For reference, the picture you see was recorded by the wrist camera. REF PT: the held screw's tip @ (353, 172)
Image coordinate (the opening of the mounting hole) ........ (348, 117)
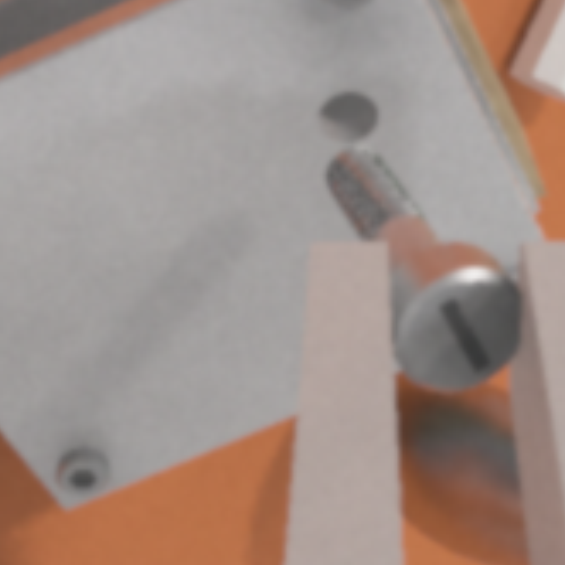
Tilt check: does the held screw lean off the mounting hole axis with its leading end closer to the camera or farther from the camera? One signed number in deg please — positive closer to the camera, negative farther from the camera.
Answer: -6
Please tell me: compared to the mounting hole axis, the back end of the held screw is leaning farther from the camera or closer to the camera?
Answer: closer
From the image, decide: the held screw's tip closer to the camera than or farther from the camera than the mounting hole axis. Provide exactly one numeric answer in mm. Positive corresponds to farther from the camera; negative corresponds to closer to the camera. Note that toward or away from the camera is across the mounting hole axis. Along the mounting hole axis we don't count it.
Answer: -1.1
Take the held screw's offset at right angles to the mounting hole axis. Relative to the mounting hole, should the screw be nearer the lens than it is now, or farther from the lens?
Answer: Farther
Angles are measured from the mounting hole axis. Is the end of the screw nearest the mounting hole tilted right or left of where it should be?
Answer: left
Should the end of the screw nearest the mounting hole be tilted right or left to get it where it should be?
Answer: right
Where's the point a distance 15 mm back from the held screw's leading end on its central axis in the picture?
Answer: (405, 248)
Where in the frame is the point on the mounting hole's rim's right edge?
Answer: (378, 111)
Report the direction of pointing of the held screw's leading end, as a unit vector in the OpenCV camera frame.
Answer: [-0.31, -0.36, 0.88]
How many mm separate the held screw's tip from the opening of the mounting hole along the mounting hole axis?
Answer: 10.8 mm
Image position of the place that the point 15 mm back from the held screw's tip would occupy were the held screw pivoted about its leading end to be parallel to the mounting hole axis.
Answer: (373, 271)
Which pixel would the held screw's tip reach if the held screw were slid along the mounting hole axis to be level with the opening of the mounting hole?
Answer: (341, 110)
